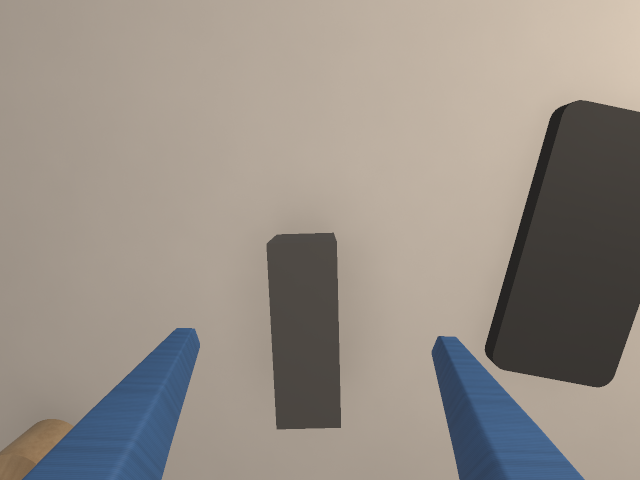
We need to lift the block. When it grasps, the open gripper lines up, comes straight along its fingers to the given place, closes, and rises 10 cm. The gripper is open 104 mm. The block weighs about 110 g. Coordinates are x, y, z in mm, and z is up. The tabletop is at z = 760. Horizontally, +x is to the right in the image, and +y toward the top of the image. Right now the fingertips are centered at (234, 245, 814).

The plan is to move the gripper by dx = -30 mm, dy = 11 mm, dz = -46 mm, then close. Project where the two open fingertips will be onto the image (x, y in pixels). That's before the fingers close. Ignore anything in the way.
(174, 283) and (354, 289)

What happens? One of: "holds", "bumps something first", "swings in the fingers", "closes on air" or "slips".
holds
